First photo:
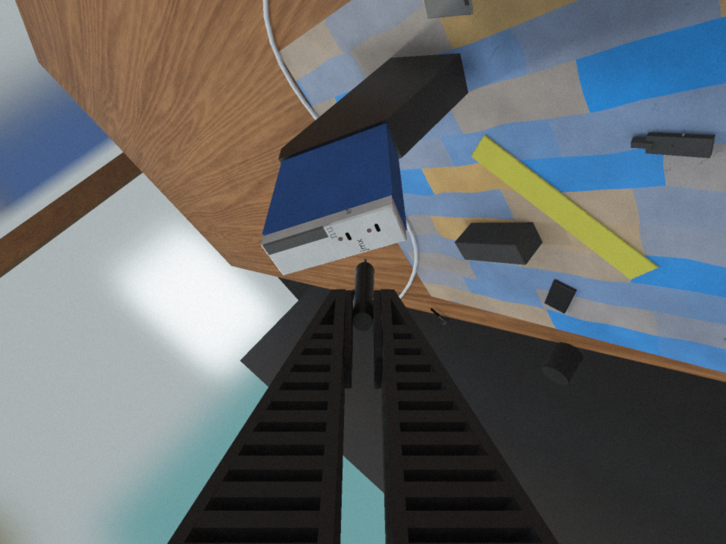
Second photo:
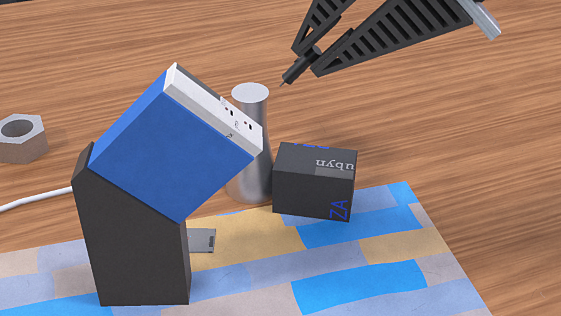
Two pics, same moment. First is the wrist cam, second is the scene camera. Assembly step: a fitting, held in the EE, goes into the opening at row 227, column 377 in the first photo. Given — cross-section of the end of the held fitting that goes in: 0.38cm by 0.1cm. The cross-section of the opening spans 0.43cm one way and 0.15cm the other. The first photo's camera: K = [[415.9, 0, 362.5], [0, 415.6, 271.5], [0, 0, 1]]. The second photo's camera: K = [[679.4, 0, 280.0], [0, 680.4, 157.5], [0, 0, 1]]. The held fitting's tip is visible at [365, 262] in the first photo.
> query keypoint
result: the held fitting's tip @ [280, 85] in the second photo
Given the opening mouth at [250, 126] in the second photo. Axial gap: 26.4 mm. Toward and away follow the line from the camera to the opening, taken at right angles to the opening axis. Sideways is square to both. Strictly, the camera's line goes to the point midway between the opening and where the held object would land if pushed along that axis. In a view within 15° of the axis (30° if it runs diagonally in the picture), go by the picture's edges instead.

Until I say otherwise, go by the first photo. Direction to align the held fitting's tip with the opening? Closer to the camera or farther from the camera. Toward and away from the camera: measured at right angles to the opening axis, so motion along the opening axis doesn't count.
farther
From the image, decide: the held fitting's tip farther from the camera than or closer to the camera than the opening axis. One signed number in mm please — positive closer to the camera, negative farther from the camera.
+5.4
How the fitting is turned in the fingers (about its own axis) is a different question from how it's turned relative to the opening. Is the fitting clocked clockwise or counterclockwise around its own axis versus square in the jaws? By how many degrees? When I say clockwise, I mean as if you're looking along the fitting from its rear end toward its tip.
Can't tell exactly from this view: somewhere between 16.0° clockwise and 17.0° counterclockwise. I'd look again from closer, or from another side.
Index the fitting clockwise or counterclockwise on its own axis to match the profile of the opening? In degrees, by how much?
Can't tell exactly from this view: probably between 9.0° counterclockwise and 43.0° counterclockwise. A closer look or another angle would help.
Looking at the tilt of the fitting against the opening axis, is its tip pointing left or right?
right
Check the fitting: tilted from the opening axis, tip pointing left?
no
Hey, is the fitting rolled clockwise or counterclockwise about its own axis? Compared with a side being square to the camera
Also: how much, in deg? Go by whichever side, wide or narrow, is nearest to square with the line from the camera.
Hard to tell from this view: probably between 24.0° clockwise and 10.0° counterclockwise. A closer look or another angle would help.
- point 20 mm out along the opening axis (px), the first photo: [378, 260]
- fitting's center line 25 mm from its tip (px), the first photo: [362, 316]
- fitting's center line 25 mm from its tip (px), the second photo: [313, 53]
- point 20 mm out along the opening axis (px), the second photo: [276, 103]
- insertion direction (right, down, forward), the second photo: [-0.69, 0.58, 0.43]
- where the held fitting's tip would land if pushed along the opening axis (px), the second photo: [246, 116]
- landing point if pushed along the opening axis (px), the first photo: [365, 217]
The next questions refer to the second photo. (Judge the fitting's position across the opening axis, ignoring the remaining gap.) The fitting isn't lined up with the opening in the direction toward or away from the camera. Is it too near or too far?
Too far
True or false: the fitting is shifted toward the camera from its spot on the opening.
False
